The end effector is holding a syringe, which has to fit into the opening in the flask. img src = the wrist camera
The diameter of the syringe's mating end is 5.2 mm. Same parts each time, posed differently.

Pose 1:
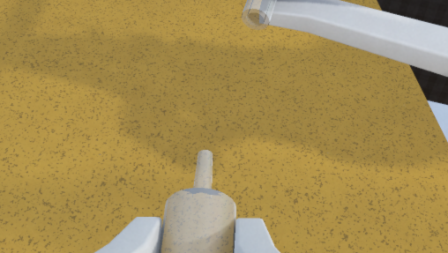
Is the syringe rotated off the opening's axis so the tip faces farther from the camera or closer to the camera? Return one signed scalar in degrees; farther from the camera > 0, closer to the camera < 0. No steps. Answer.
10
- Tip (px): (205, 154)
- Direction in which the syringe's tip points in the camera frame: [0.01, -0.67, 0.74]

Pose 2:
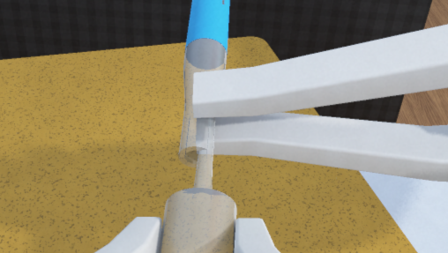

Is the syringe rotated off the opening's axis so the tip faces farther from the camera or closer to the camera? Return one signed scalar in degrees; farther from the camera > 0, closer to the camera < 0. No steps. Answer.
0
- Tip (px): (205, 154)
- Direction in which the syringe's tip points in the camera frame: [0.01, -0.67, 0.74]

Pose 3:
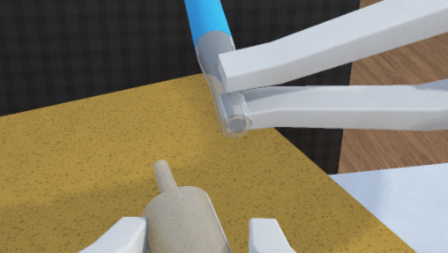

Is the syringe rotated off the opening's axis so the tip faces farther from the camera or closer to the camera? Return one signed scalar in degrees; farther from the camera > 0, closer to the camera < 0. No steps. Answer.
-1
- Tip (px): (160, 165)
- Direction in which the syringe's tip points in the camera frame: [-0.37, -0.54, 0.76]

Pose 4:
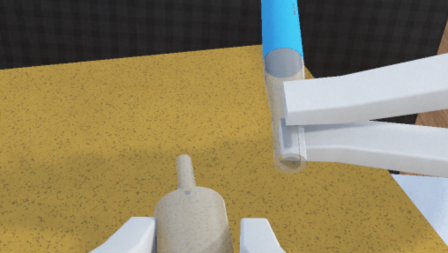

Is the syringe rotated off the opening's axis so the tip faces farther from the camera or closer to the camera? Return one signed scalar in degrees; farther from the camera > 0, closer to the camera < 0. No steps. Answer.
4
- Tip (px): (183, 159)
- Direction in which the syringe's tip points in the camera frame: [-0.18, -0.60, 0.78]

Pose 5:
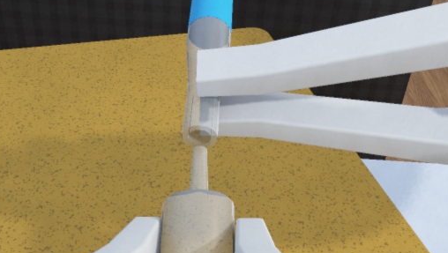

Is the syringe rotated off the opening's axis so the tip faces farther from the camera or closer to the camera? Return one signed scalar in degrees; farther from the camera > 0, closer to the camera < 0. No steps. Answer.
-4
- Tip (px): (199, 149)
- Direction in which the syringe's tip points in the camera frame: [-0.04, -0.73, 0.68]

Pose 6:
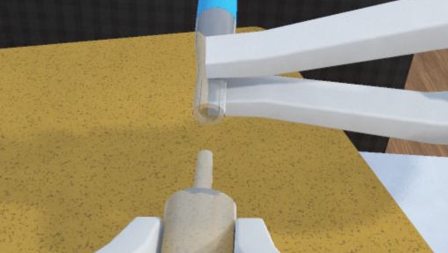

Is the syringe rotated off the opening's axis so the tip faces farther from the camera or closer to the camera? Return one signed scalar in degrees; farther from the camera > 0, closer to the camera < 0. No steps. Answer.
0
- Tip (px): (205, 154)
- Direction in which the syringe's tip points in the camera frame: [0.01, -0.67, 0.74]
